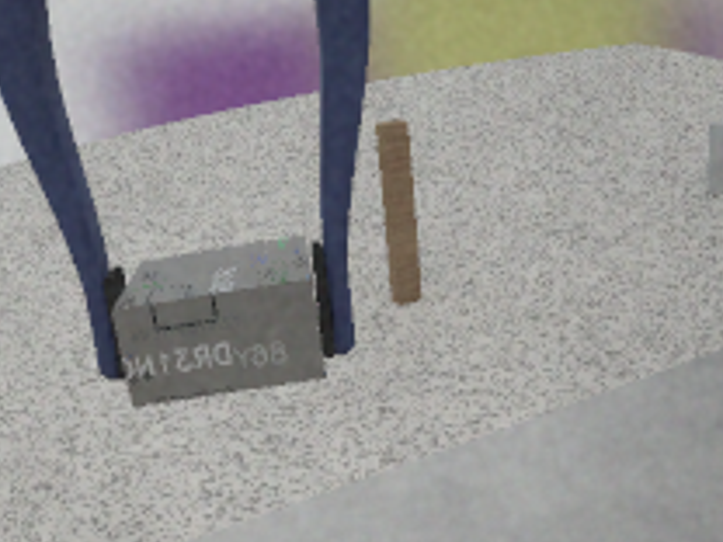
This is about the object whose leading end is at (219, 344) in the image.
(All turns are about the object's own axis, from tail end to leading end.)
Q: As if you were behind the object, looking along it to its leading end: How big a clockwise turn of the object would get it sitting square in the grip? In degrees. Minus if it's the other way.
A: -2
